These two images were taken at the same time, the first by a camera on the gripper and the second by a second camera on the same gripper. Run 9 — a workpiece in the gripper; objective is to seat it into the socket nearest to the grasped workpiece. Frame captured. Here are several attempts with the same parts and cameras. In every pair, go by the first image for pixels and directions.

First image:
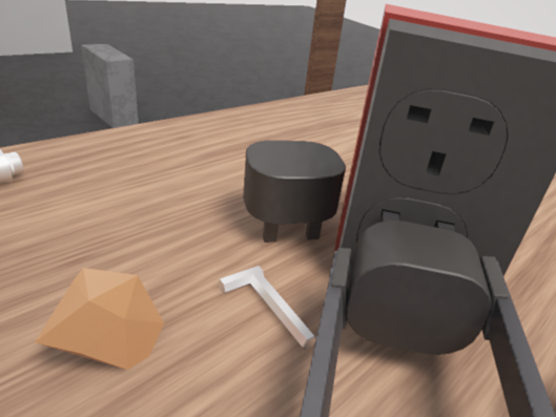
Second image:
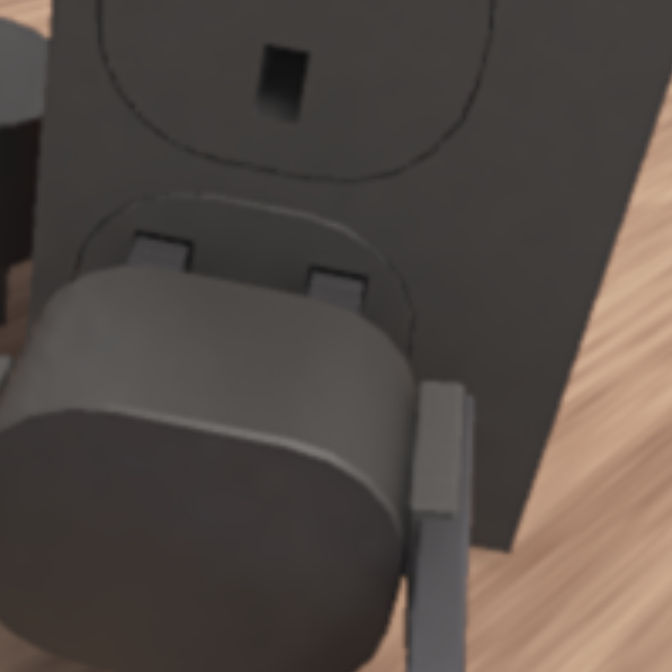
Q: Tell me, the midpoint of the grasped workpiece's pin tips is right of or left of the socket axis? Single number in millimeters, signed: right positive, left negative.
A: 0
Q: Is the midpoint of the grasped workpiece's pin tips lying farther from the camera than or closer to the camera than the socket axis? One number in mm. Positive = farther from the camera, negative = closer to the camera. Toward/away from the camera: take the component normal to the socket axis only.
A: 0
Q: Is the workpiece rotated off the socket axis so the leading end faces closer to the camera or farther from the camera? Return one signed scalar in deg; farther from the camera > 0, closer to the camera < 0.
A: 0.0
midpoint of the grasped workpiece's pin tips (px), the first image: (410, 240)
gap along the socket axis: 0 mm

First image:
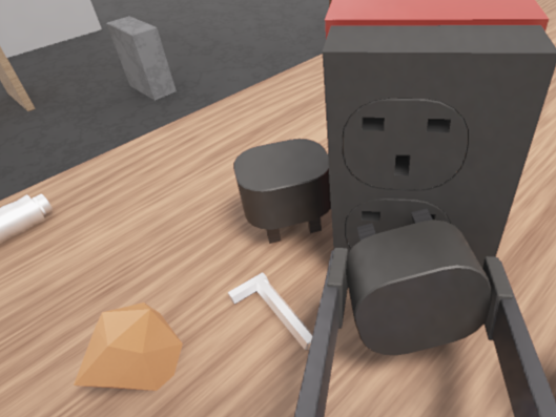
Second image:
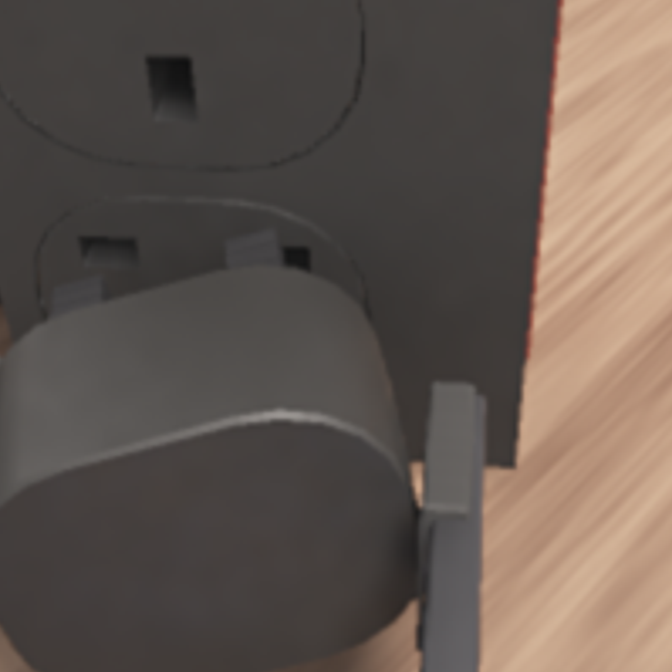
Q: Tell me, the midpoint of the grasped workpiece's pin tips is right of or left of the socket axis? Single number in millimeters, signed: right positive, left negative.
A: 0
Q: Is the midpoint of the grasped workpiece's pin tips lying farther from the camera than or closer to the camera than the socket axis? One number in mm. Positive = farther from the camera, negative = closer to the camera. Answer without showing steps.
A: -2
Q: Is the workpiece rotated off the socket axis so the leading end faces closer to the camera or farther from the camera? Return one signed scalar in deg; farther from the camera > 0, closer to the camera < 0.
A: 6.7
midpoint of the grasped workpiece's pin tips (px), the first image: (396, 238)
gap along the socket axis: 5 mm

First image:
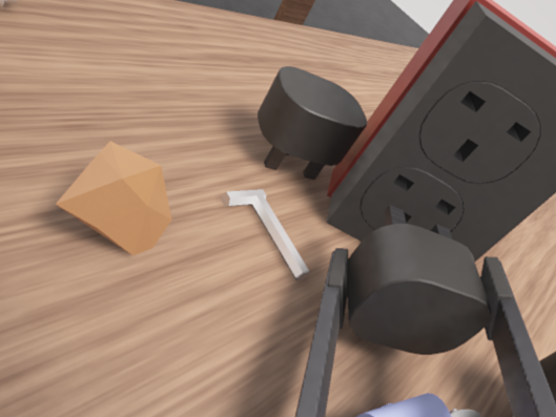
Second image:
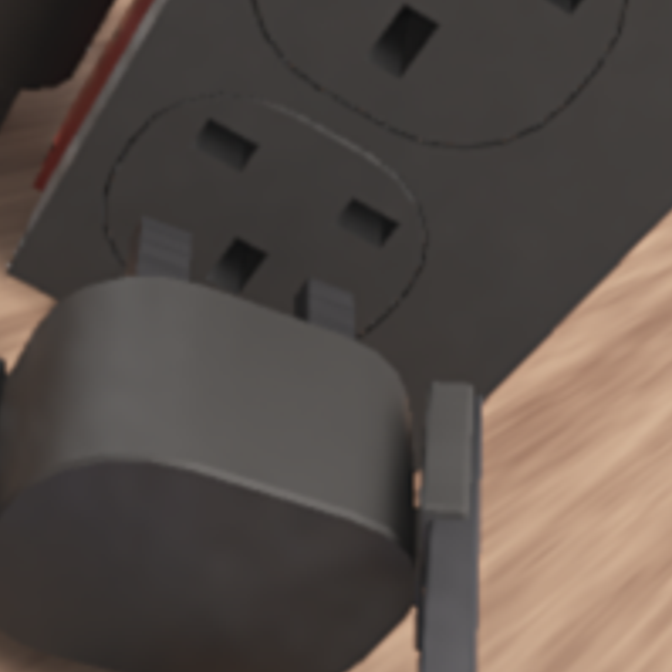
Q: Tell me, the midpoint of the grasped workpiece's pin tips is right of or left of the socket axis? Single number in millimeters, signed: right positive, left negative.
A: -4
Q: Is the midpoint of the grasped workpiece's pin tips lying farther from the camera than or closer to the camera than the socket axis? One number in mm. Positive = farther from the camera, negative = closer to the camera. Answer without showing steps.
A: -2
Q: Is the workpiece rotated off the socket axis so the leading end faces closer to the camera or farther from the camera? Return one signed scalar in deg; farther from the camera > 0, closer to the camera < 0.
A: -6.2
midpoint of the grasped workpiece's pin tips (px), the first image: (403, 234)
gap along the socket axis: 19 mm

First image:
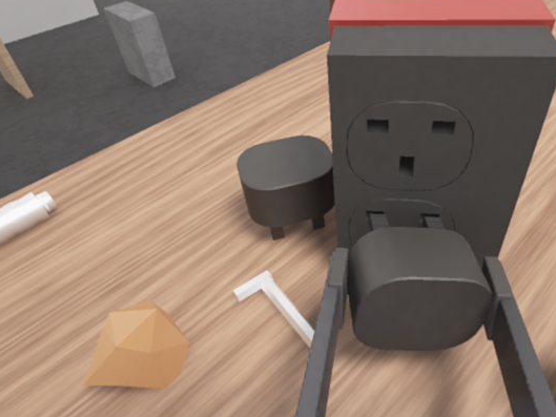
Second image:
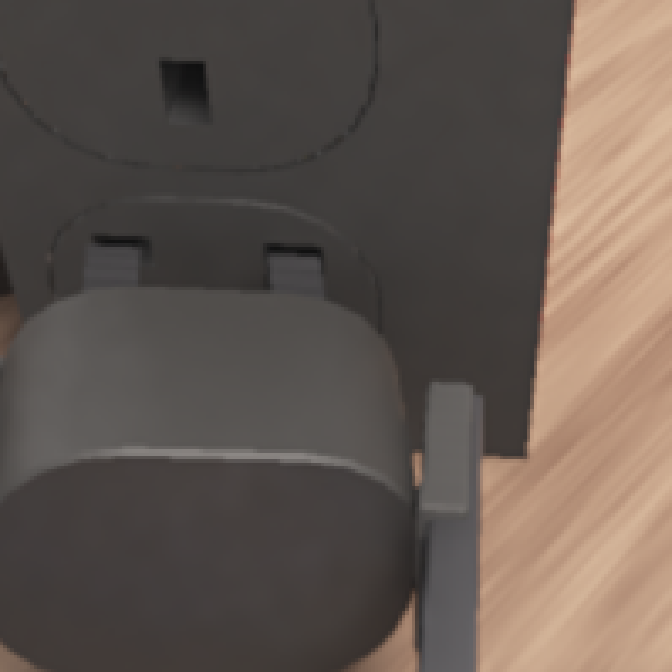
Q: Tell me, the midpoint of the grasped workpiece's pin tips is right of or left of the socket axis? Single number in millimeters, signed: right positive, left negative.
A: -1
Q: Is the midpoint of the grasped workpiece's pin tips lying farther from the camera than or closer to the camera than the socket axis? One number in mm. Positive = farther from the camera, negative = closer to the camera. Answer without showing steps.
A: -4
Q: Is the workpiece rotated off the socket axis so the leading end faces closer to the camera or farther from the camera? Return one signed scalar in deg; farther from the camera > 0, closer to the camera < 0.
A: 5.3
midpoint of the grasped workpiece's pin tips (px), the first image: (398, 236)
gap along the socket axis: 6 mm

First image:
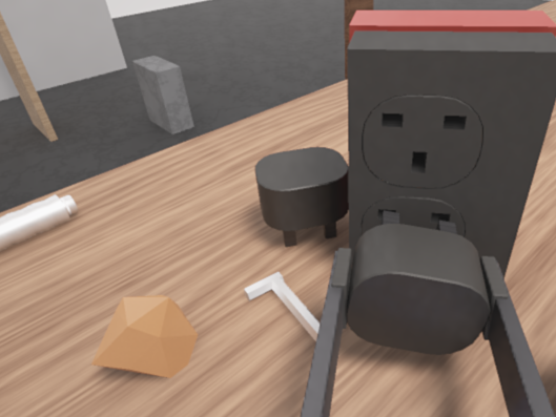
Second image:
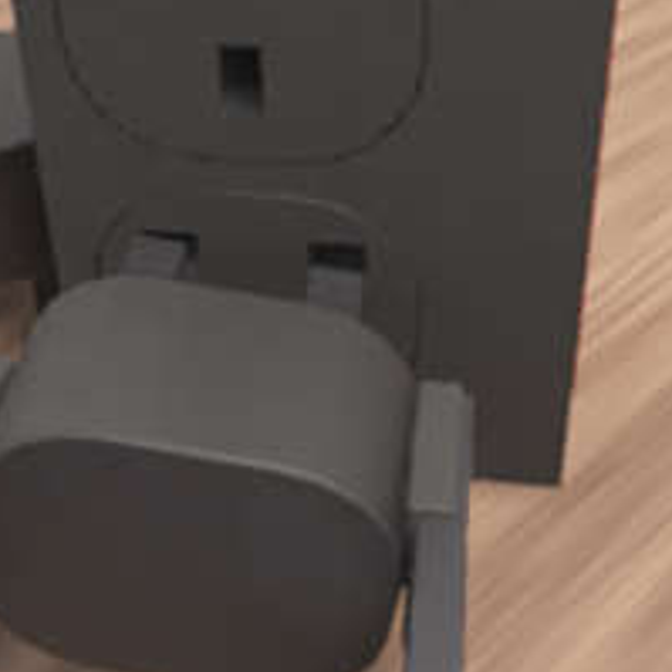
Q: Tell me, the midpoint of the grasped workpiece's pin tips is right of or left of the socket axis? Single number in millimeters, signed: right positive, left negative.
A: 0
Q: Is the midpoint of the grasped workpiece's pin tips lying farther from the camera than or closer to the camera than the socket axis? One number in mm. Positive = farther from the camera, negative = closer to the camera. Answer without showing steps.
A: -5
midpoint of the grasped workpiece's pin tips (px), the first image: (412, 237)
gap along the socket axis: 9 mm
